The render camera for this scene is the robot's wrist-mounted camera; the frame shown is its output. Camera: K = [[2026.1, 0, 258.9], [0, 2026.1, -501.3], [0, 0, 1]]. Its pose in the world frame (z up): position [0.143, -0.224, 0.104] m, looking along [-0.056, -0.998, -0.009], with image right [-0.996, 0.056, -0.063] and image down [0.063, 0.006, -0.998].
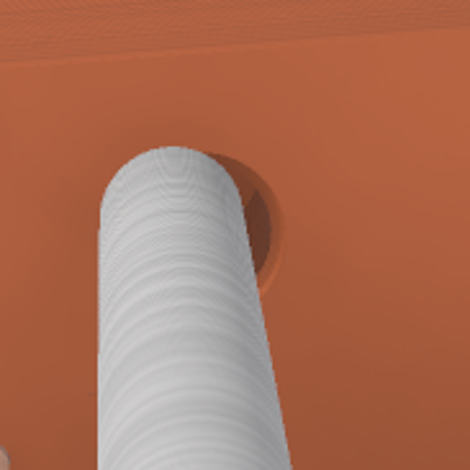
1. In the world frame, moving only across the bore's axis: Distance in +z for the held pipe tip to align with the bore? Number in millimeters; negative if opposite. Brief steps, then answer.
Move right ≈ 2.8 mm, along [-1.00, 0.00, -0.01]
Move away from the camera ≈ 2.4 mm, along [0.01, 0.00, -1.00]
z: 2.8 × -0.01 + 2.4 × -1.0 = -2.4 mm
Answer: -2.4
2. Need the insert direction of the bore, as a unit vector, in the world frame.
[0.00, -1.00, 0.00]
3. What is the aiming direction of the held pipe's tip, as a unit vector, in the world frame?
[0.02, -1.00, 0.00]
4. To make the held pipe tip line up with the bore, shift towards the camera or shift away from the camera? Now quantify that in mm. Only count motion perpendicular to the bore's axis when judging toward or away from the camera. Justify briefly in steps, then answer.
Tip at (171, 218), bore at (199, 239)
Gap along the axis ≈ 0.3 mm
Pushed straight in, it lands at (171, 217)
Its miss has a component of 24.1 px towards the camera
Scale that way ≈ 9.9 px/mm
Offset = 24.1 / 9.9 = 2.4 mm
Answer: away, 2.4 mm
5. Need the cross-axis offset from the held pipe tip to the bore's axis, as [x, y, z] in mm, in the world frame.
[-2.7, 0.0, -2.5]
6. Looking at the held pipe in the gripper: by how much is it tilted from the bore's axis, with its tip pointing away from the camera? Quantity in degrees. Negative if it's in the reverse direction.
0
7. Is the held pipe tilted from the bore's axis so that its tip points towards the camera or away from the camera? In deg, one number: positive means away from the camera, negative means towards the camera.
0
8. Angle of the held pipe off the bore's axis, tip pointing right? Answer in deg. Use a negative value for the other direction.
-1
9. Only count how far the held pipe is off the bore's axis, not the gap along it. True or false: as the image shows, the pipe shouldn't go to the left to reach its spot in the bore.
True
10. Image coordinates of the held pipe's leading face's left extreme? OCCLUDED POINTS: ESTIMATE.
(99, 224)
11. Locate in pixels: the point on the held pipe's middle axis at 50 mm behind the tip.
(192, 454)
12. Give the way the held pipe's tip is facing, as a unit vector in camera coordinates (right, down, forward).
[-0.07, 0.00, 1.00]
